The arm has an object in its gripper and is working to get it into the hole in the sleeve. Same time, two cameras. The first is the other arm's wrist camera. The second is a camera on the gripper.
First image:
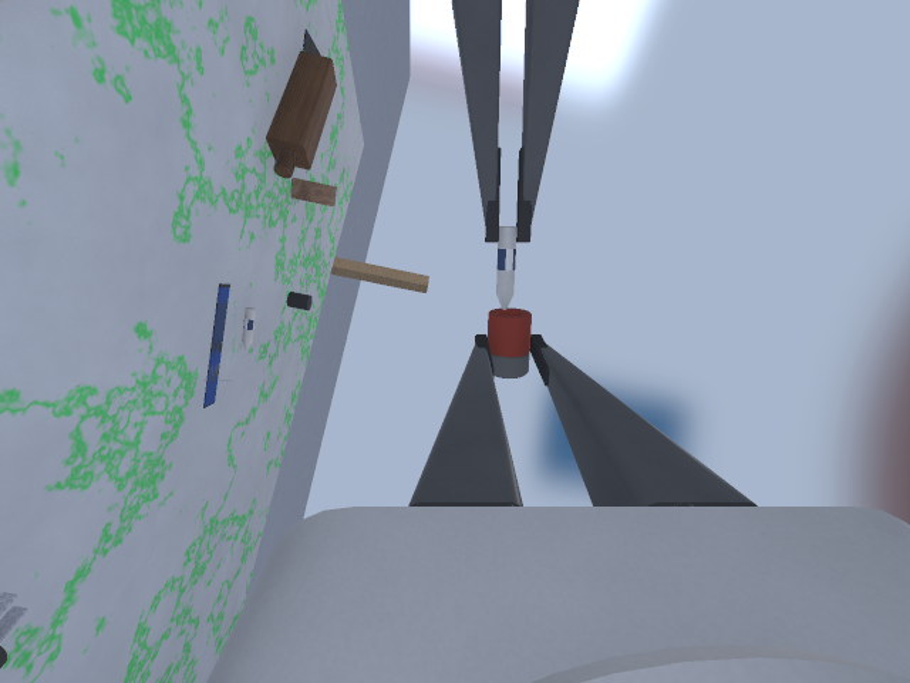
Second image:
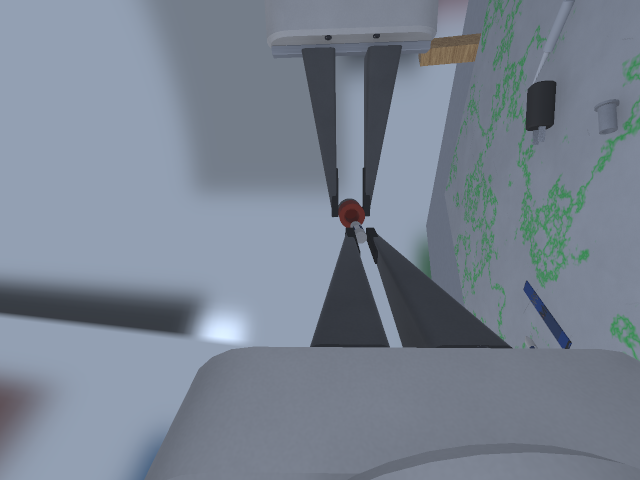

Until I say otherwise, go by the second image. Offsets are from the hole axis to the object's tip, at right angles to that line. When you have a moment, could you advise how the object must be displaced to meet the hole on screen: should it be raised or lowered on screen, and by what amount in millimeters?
Raised, 6.4 mm
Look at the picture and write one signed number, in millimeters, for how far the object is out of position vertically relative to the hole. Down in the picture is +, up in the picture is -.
+6.4 mm
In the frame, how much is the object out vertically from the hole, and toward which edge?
6.4 mm, toward the bottom edge
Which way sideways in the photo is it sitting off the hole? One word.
right
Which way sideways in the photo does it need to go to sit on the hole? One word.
left
